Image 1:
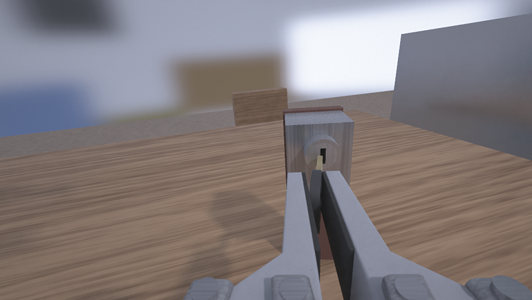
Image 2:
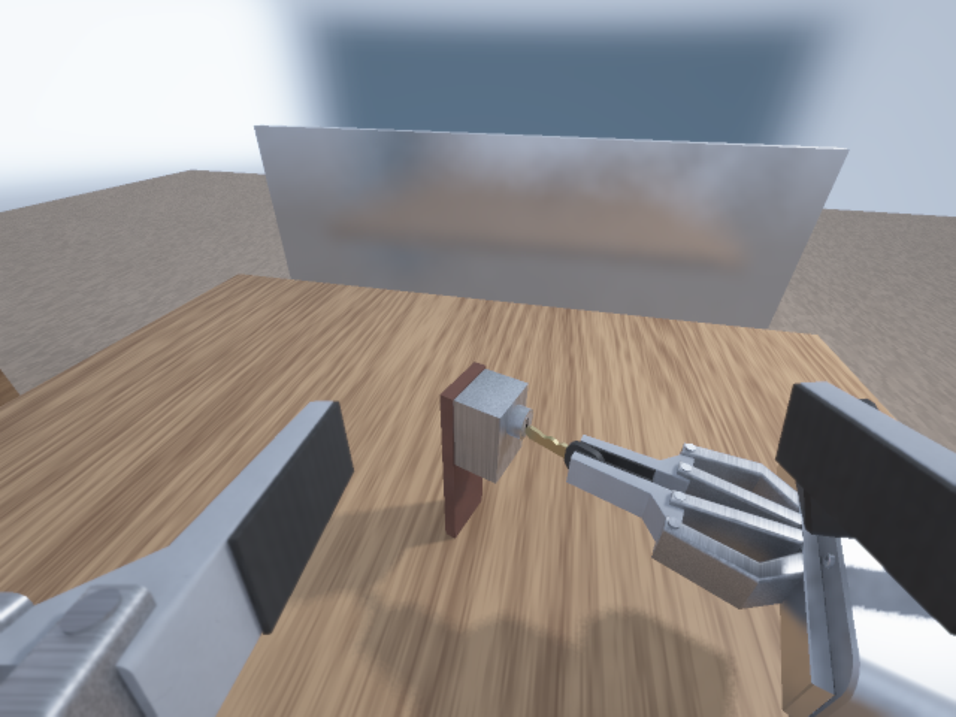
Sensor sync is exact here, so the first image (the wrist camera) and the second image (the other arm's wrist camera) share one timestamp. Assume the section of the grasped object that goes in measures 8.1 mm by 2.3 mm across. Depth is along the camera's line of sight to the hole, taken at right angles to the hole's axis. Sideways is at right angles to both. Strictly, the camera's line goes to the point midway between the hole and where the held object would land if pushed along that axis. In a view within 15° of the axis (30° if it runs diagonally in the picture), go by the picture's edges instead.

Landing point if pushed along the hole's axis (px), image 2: [525, 428]
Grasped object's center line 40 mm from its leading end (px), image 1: [315, 207]
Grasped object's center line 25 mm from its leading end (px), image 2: [565, 451]
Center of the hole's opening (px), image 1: [323, 156]
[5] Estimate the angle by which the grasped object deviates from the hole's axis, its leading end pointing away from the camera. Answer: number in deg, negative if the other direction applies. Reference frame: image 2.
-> 8
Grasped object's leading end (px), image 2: [526, 429]
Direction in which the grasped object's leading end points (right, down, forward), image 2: [-0.75, -0.37, 0.54]
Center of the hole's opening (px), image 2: [526, 424]
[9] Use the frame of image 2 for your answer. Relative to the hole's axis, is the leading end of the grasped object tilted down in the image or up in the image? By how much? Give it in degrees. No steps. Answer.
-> Up, 7 degrees
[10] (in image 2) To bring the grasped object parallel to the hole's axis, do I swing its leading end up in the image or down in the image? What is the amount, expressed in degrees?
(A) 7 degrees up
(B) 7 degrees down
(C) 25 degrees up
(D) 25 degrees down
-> B
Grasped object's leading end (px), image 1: [320, 160]
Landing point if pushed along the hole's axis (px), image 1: [320, 160]
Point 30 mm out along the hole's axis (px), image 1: [336, 187]
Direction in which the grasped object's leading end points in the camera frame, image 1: [0.24, -0.38, 0.89]
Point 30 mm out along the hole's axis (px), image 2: [579, 445]
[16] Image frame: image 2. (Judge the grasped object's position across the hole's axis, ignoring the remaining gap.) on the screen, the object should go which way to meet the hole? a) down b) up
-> b
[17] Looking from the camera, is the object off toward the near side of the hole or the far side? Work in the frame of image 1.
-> Far side
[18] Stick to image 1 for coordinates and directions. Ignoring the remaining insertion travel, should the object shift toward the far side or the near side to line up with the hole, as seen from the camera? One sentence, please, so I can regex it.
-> It should shift toward the near side.
